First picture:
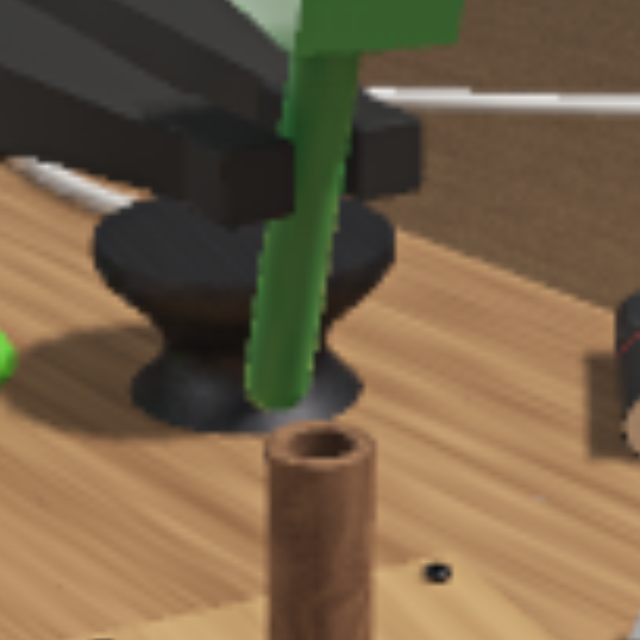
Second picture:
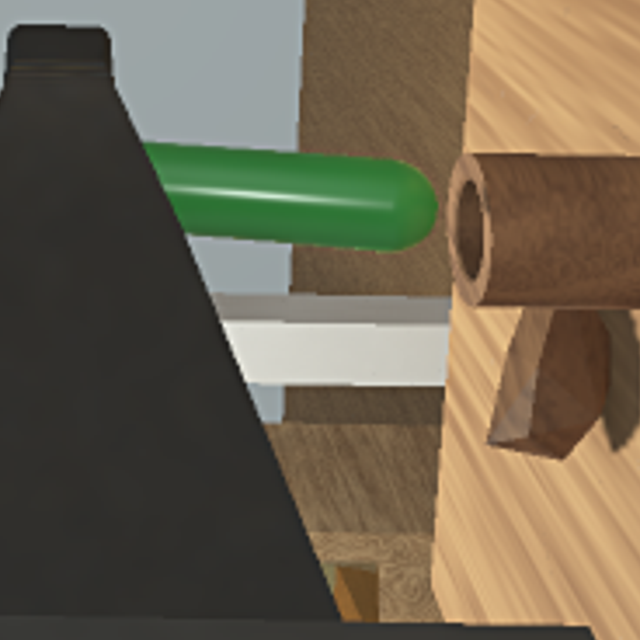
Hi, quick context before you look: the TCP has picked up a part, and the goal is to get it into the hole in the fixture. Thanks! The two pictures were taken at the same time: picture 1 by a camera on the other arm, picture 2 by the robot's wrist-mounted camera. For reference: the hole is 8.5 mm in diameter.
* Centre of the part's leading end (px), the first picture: (273, 406)
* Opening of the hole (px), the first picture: (320, 442)
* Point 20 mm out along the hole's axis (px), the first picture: (319, 283)
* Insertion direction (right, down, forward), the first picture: [0.00, 0.95, 0.30]
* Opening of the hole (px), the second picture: (468, 229)
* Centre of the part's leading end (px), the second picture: (436, 209)
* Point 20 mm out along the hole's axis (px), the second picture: (235, 224)
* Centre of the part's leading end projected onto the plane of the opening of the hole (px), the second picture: (486, 210)
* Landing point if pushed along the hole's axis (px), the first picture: (273, 438)

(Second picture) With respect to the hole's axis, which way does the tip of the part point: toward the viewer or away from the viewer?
Toward

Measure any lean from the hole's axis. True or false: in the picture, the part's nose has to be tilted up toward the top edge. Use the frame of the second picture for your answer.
True

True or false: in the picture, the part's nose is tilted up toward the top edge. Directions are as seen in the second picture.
False

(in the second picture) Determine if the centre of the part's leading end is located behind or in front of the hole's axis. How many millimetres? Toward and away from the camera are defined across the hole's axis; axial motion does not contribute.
5.4 mm in front

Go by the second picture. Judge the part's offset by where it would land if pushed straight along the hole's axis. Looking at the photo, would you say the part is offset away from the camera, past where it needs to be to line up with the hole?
No

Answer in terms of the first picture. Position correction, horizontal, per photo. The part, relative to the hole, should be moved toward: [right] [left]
Right
